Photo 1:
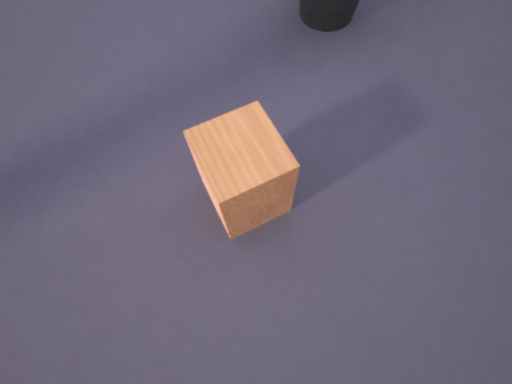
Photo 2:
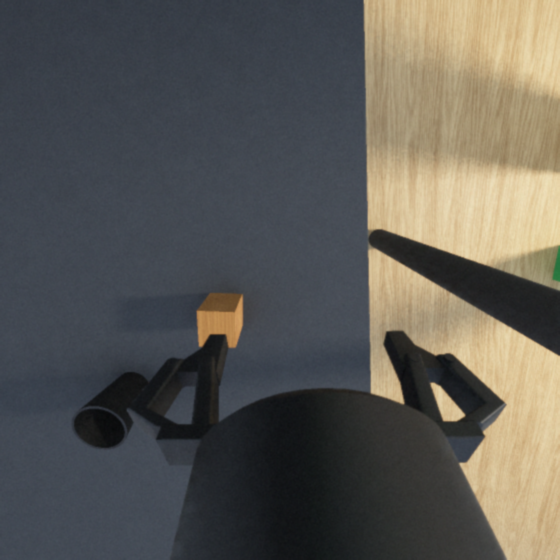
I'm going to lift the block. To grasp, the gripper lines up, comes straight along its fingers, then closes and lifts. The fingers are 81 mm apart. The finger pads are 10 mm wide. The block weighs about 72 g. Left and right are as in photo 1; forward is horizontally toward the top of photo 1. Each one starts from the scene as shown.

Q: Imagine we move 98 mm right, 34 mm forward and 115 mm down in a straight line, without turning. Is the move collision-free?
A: Yes

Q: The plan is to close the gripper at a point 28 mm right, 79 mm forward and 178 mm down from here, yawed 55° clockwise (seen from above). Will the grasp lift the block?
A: No

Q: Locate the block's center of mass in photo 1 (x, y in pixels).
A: (243, 175)
